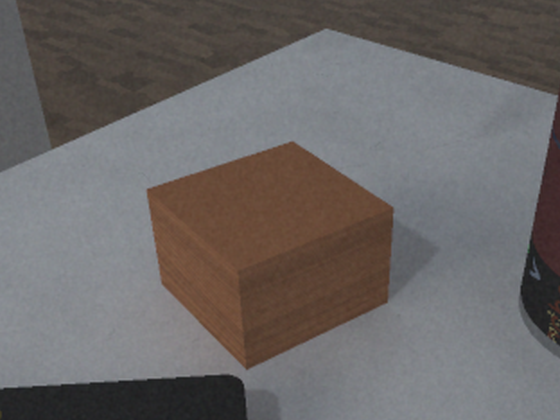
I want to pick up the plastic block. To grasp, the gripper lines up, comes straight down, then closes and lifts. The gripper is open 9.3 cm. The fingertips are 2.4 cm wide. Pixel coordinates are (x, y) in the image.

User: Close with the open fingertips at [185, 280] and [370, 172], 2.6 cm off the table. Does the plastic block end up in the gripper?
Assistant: Yes
